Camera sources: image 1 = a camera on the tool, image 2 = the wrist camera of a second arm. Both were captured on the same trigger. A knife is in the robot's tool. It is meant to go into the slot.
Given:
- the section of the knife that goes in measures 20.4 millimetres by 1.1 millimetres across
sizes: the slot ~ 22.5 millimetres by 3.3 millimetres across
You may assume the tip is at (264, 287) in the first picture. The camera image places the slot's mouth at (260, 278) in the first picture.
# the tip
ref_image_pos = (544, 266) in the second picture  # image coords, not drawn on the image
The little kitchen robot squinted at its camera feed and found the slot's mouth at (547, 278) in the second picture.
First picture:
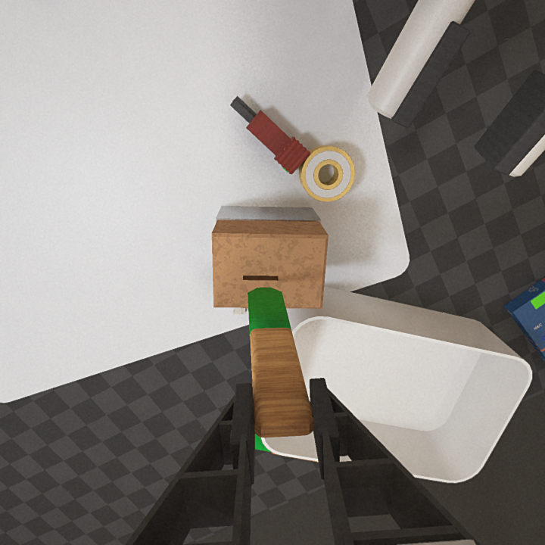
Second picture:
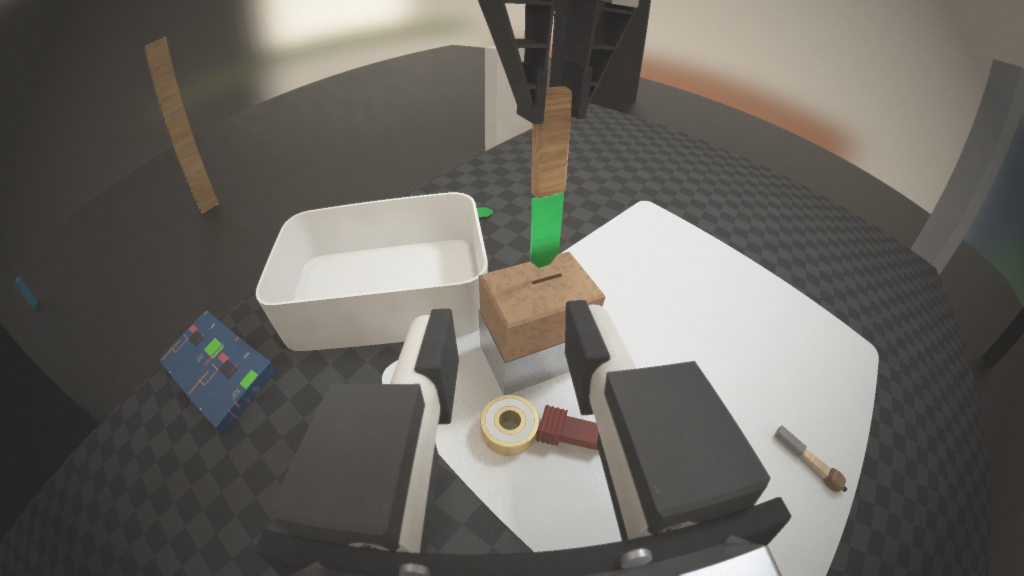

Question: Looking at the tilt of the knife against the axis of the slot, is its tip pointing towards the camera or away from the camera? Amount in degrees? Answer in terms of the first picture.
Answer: 0.4° towards

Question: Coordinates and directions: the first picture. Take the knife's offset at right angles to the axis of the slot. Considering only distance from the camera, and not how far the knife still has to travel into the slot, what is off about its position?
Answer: It is too far from the camera

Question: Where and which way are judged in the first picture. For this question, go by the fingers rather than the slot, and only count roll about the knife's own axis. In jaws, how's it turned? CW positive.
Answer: +4.4°

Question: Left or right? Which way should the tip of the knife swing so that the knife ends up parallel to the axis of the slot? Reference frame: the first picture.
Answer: Right

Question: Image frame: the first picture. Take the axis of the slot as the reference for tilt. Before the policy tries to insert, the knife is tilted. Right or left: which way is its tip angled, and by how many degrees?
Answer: Left, 2.4 degrees

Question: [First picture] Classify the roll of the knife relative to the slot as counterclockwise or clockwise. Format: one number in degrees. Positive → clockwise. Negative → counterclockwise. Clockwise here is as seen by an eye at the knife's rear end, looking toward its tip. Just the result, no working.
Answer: -1.1
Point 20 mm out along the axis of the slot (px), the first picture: (261, 290)
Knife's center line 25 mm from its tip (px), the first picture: (266, 305)
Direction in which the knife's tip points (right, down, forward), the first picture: [-0.08, -0.36, 0.93]
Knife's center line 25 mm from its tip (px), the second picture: (545, 236)
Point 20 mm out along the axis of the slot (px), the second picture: (549, 256)
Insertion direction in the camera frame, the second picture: [-0.03, 0.72, 0.70]
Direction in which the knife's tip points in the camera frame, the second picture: [0.01, 0.71, 0.70]
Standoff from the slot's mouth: 10 mm
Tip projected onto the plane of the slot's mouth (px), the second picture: (542, 277)
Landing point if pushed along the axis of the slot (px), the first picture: (263, 281)

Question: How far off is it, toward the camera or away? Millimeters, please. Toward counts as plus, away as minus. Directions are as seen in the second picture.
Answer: -1 mm

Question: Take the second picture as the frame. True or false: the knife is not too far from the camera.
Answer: False
